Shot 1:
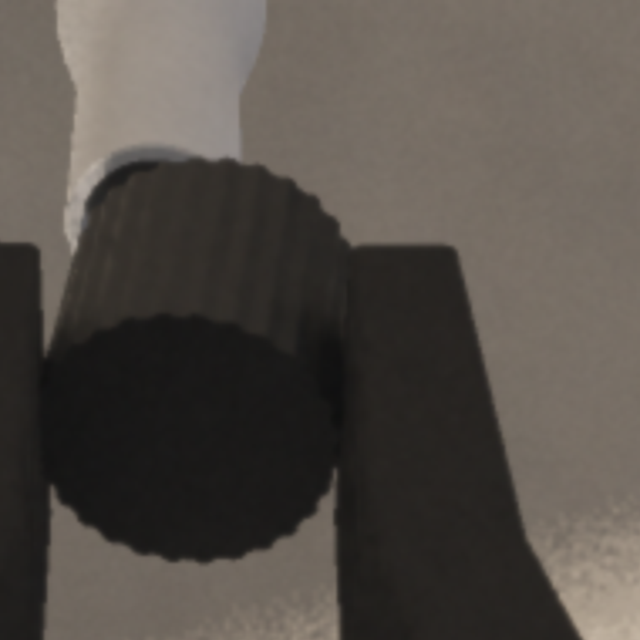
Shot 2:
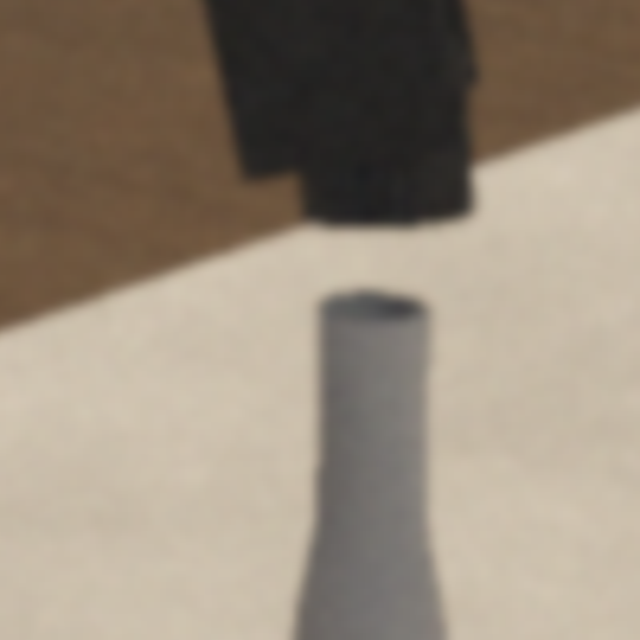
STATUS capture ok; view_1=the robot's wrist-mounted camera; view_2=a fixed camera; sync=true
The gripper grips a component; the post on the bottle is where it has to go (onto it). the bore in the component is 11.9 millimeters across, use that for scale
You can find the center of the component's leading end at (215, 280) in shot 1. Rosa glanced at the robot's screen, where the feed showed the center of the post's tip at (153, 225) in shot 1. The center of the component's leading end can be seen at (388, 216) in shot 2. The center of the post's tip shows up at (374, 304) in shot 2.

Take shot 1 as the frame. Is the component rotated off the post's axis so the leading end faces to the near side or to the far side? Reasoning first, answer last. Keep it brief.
Leading end at (215, 280)
10 mm back along its center line: (195, 382)
If it were straight, that would be at (215, 370)
The difference has a component of 13.3 px to the far side
At about 16.15 px/mm, that's 13.3 / 16.15 = 0.8 mm
Its tail end leans asin(0.8 / 10) = 5° that way, so its leading end points to the near side
Answer: Near side
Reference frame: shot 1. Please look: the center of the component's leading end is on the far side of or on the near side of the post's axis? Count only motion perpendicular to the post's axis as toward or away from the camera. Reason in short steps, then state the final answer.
Shot 1: leading end at (215, 280), post at (153, 225)
Shot 2: leading end at (388, 216), post at (374, 304)
Let g be the gap along the axis, d the offset away from shot 1's camera, and s the offset to the right in shot 1
s ≈ 3.6 mm
In shot 1 it looks 3.0 mm out along the axis: 0.46 g + 0.89 d - 0.02 s = 3.0
In shot 2 it looks 8.1 mm out along the axis: 0.96 g + 0.02 d - 0.28 s = 8.1
Solving: g = 9.5 mm, d = -1.5 mm
Answer: Near side
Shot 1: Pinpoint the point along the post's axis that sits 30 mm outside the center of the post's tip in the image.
(144, 498)
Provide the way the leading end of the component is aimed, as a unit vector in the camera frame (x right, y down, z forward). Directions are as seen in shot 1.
[0.12, -0.61, 0.79]
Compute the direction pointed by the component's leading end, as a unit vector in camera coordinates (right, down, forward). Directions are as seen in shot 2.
[0.06, 1.00, -0.02]
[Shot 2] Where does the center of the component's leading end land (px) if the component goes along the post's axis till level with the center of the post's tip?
(387, 317)
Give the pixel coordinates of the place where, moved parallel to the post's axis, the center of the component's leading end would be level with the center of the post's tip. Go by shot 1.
(215, 203)
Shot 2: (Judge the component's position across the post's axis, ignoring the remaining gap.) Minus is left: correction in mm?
-1.2 mm
